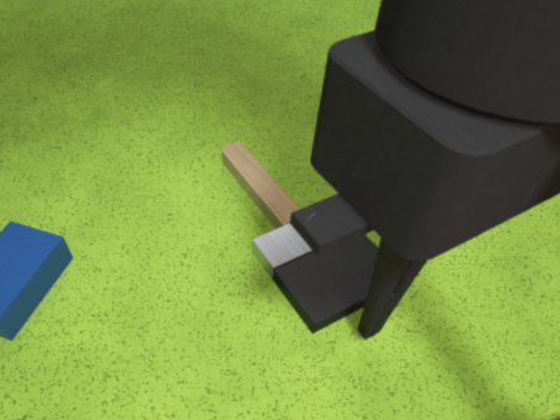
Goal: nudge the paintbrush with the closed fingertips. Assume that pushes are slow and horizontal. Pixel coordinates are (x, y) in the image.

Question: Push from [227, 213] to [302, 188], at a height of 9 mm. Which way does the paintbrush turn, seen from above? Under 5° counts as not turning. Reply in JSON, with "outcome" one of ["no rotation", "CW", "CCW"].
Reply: {"outcome": "CW"}
